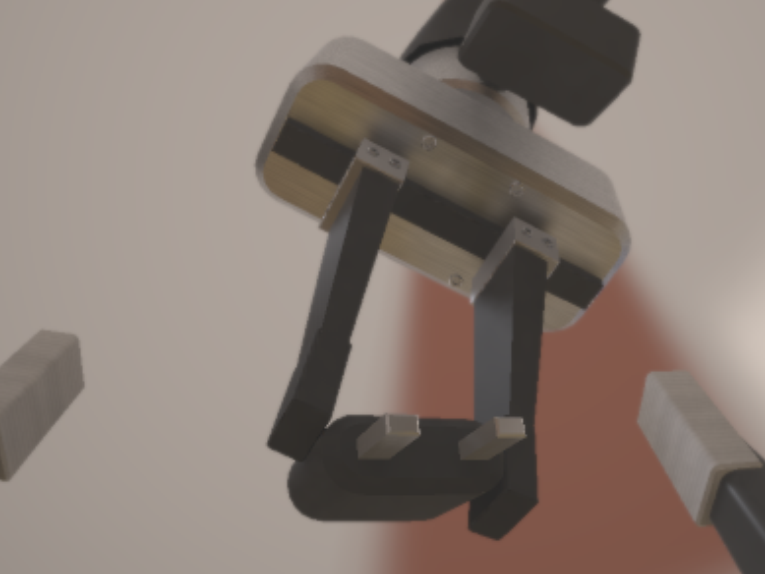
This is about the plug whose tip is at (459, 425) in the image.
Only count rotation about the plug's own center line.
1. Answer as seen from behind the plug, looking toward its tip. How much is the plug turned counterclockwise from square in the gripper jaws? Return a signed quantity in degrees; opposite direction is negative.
-22

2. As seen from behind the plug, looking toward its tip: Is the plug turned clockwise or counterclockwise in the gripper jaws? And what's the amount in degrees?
clockwise, 22°

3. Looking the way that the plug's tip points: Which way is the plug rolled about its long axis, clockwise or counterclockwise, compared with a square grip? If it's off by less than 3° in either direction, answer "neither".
clockwise

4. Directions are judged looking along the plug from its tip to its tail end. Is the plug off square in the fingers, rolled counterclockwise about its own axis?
yes
